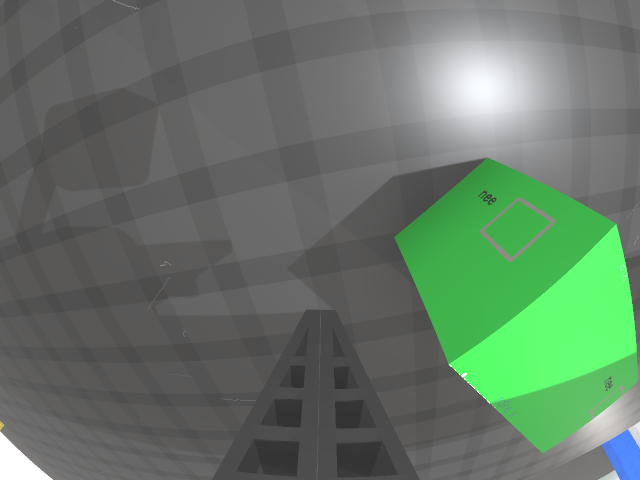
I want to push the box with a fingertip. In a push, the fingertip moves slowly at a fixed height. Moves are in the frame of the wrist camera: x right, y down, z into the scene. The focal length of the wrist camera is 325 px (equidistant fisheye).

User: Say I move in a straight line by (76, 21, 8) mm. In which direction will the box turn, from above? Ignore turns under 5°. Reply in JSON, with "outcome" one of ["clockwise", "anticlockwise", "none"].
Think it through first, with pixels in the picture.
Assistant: The push goes from (320, 318) to (535, 358).
In the picture, it goes mostly right.
The center of mass is at (530, 314). Projected to the push's height, it's at (564, 360).
The push's line passes through the center of mass.
Pushing right, through the center of mass, slides it with almost no turn.
Answer: {"outcome": "none"}
